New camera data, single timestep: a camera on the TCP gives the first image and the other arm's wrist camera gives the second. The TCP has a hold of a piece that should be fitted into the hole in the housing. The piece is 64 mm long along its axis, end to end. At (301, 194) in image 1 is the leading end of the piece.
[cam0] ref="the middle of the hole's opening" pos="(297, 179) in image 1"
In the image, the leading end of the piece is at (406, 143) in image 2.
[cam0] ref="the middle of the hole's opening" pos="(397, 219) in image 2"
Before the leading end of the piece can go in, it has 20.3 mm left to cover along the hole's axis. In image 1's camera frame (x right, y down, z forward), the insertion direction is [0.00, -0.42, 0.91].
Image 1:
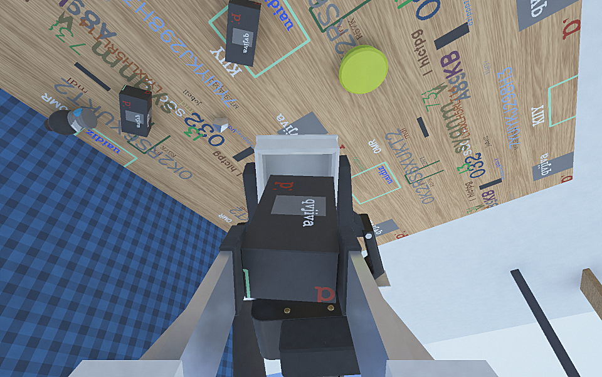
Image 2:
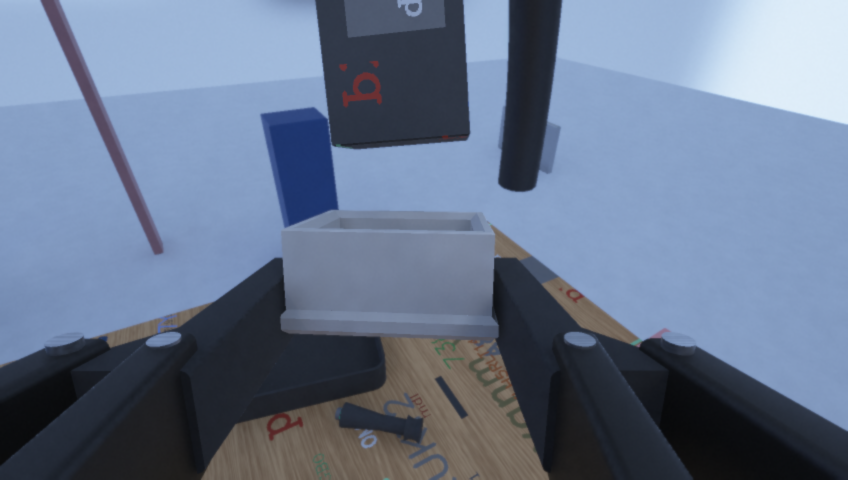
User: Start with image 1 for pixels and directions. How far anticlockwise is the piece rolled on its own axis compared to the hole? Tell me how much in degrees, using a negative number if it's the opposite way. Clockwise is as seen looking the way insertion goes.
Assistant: -1
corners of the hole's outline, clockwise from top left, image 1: (261, 155), (332, 155), (330, 201), (264, 201)
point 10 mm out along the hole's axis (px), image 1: (297, 186)
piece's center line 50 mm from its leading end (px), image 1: (293, 251)
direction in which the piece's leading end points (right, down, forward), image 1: [0.08, -0.42, 0.91]
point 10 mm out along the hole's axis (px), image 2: (397, 182)
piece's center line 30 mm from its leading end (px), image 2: (396, 21)
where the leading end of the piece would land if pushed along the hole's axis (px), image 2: (406, 219)
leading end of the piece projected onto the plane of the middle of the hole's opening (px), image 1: (301, 179)
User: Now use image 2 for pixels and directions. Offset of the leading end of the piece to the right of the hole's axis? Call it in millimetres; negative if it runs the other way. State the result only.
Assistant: 2.4
